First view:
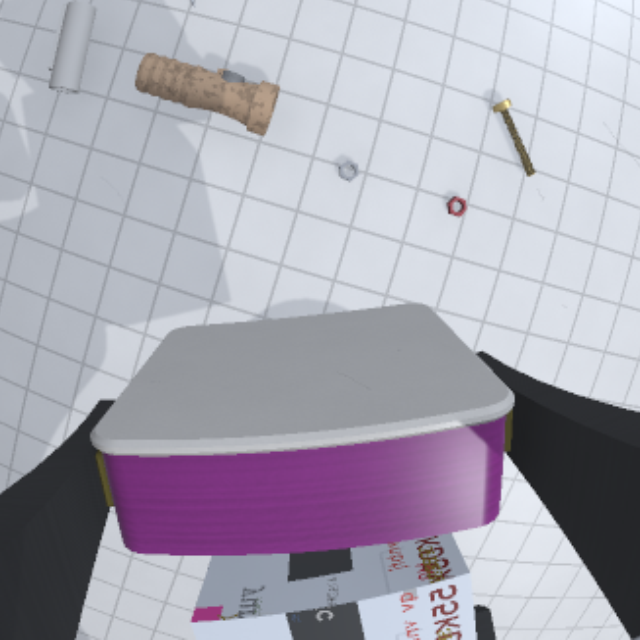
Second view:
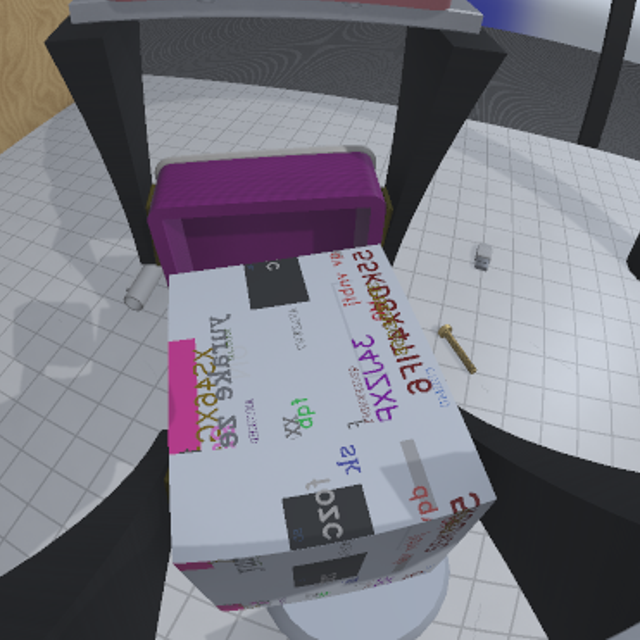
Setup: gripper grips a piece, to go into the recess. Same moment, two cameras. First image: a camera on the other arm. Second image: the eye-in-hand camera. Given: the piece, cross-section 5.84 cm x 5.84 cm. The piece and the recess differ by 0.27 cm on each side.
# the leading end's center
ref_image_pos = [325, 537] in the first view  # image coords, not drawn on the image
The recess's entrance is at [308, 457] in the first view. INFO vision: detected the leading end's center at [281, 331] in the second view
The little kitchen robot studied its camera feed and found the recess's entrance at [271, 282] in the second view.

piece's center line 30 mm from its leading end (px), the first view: [345, 621]
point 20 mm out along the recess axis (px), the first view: [313, 522]
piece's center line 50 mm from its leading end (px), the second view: [313, 477]
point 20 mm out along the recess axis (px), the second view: [273, 330]
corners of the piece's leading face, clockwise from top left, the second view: [169, 274], [379, 244], [365, 370], [203, 396]
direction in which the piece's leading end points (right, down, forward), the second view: [-0.12, -0.58, 0.80]
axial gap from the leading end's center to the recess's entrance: 23 mm
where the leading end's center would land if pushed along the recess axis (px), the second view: [279, 275]
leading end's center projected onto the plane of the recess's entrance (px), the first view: [320, 463]
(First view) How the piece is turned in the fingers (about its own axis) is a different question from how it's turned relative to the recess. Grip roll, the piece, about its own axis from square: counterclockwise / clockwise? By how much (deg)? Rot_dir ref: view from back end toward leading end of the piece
0°
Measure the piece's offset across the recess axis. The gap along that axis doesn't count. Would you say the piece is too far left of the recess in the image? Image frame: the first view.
No
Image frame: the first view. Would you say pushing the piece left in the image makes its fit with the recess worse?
No
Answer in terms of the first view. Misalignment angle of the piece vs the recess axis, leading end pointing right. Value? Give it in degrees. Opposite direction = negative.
-7
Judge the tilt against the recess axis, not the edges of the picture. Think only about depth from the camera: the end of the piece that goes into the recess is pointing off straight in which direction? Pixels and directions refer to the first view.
Away from the camera
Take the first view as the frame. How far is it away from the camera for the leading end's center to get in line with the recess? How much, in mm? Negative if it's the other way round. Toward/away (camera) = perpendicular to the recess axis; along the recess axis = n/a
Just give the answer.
3
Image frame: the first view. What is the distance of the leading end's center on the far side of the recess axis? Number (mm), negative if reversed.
-3
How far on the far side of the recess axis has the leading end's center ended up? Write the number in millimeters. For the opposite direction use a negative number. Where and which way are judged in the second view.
-3
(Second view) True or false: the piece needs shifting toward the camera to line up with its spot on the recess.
False
